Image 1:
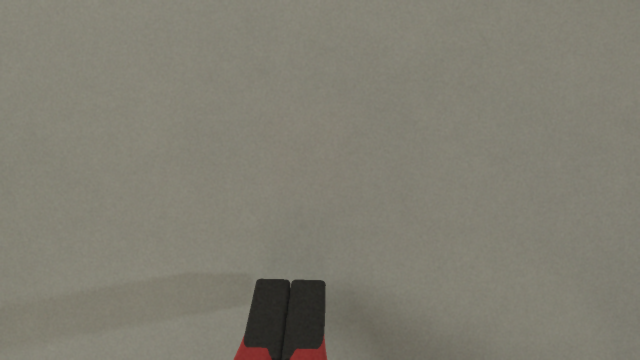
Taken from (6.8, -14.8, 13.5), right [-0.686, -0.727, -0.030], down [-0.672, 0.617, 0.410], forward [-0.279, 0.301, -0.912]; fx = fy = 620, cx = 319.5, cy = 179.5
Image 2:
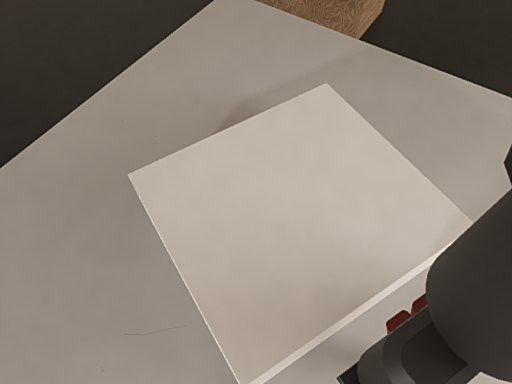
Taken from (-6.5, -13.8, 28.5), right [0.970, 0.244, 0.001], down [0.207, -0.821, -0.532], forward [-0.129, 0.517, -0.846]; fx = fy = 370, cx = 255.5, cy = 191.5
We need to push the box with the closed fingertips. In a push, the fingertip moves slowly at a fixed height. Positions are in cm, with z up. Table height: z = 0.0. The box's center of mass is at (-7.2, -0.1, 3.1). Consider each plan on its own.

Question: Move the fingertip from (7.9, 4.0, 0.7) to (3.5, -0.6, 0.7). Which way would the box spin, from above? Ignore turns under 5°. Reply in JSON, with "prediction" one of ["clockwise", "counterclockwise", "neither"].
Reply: {"prediction": "clockwise"}

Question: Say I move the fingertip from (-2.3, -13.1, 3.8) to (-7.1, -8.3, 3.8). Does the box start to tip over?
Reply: No.

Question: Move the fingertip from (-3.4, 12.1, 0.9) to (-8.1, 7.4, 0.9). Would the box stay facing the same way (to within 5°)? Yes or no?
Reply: No

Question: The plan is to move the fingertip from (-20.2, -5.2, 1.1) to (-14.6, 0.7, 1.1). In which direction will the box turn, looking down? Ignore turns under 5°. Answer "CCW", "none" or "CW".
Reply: CW

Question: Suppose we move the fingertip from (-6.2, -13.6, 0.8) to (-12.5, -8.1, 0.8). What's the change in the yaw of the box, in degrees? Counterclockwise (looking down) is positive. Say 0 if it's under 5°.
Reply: -26

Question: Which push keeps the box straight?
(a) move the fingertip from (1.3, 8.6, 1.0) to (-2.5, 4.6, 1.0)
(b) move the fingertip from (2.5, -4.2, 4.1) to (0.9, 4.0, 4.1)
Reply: (a)
